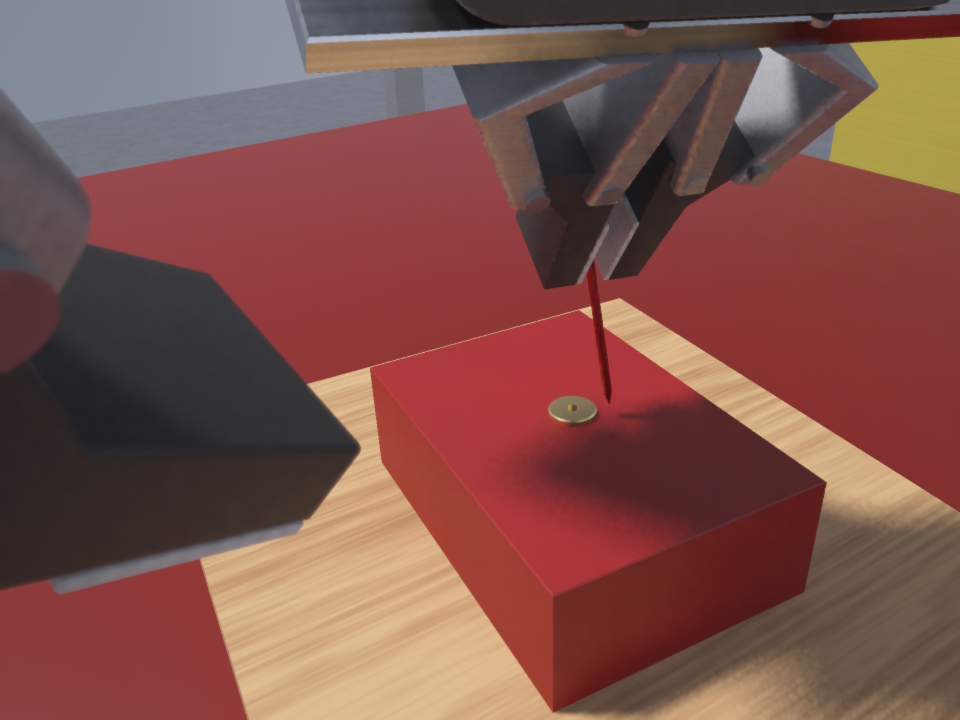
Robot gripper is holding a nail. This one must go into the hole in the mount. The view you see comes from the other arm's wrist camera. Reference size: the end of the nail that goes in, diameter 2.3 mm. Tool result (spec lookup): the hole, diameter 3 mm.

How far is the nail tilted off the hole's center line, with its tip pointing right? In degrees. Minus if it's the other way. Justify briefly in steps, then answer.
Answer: Tip at [609, 403]
30 mm back along its center line: [595, 299]
If it were straight, that would be at [613, 297]
The difference has a component of 18.5 px left
At about 4.23 px/mm, that's 18.5 / 4.23 = 4.4 mm
Its top leans asin(4.4 / 30) = 8° that way, so its tip points right
So: 8
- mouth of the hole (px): [572, 407]
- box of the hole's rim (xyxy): [566, 404, 578, 410]
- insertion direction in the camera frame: [0.04, 0.87, 0.49]
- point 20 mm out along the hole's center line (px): [573, 340]
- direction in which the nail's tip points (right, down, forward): [0.19, 0.85, 0.49]
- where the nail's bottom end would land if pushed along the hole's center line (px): [608, 410]
